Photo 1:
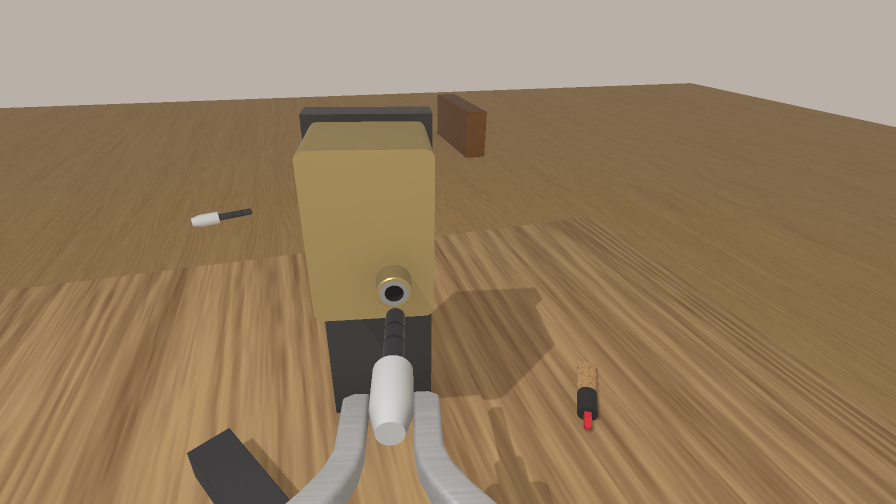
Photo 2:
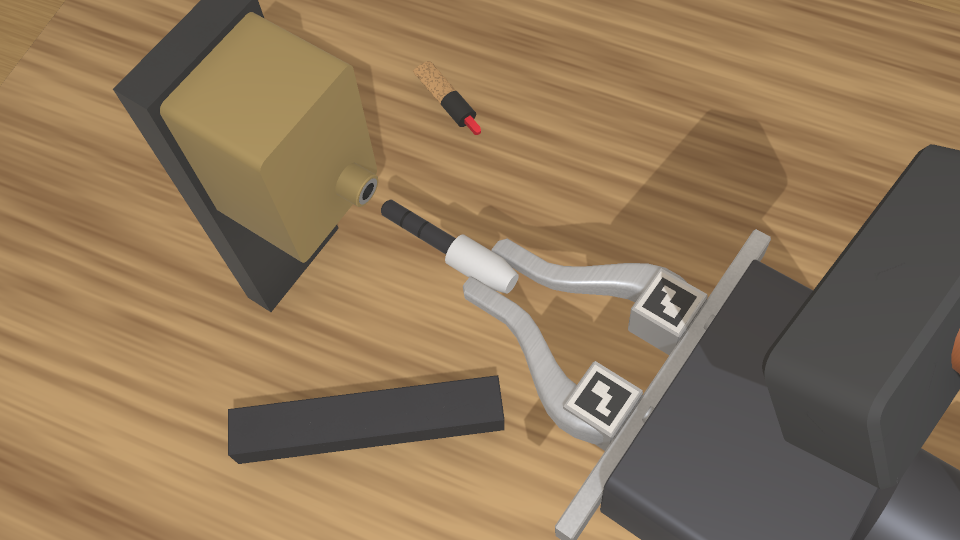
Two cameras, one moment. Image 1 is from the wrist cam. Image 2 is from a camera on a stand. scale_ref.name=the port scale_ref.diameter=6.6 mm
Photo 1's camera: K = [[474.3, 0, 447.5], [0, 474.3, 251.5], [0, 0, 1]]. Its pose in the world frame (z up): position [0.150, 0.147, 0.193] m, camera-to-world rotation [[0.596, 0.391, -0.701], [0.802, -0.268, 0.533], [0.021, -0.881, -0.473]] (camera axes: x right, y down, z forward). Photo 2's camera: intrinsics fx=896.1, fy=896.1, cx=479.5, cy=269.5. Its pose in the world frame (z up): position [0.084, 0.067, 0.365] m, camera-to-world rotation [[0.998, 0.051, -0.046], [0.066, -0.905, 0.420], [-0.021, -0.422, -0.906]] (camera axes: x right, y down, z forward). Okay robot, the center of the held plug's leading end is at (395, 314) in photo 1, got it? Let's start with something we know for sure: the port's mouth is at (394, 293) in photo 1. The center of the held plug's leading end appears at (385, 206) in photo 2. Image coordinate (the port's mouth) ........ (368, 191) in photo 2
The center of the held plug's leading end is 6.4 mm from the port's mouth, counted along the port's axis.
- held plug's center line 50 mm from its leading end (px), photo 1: (390, 425)
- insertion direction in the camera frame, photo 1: [-0.13, -0.47, 0.87]
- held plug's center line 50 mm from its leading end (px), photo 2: (505, 279)
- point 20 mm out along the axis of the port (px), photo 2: (416, 219)
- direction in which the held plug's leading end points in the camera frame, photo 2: [-0.80, -0.49, 0.33]
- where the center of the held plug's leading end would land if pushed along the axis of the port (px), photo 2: (369, 197)
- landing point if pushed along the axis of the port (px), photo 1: (394, 303)
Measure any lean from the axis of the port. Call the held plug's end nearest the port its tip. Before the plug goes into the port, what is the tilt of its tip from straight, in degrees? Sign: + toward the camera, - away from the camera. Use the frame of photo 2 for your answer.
-5°
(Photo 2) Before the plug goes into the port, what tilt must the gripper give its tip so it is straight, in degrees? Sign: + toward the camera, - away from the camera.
+5°
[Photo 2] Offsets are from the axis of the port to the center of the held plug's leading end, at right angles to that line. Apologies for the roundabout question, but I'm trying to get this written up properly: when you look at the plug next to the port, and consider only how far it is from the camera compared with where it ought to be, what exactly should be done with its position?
Move it closer to the camera
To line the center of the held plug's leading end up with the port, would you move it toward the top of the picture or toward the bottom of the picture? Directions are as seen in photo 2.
up
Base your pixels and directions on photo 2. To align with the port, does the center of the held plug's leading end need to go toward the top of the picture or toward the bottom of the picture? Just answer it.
up
